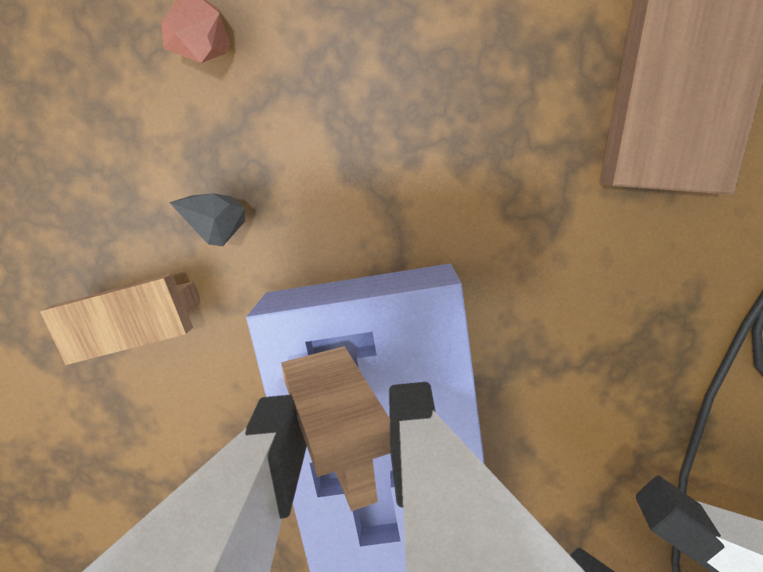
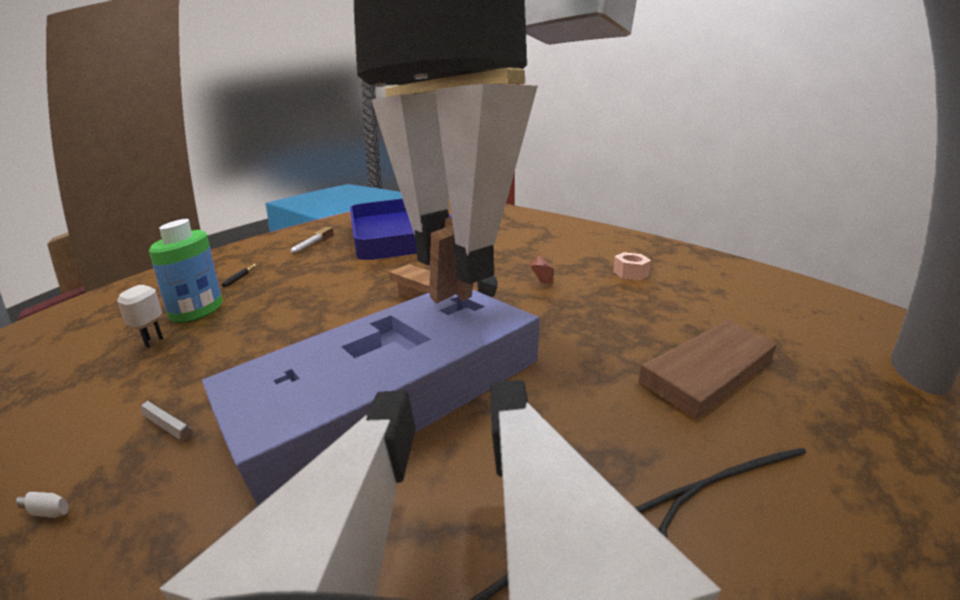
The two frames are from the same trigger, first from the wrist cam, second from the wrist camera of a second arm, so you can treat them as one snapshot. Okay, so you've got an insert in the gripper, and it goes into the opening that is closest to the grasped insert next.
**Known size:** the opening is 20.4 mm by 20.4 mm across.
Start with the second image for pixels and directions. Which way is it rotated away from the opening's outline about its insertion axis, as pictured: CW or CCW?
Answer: CW
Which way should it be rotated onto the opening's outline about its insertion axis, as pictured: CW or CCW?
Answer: CCW
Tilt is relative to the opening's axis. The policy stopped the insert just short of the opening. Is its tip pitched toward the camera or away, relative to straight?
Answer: Its tip is pitched away from the camera.
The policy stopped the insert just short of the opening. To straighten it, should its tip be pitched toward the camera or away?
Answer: Its tip should be pitched toward the camera.
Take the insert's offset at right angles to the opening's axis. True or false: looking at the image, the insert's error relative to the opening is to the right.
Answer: False
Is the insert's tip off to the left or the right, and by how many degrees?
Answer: The left, 5°
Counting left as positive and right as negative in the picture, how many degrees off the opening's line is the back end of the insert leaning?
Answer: -5°
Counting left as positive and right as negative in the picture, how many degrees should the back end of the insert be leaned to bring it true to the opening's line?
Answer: 5°
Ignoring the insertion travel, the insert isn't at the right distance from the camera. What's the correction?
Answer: Bring it closer to the camera.
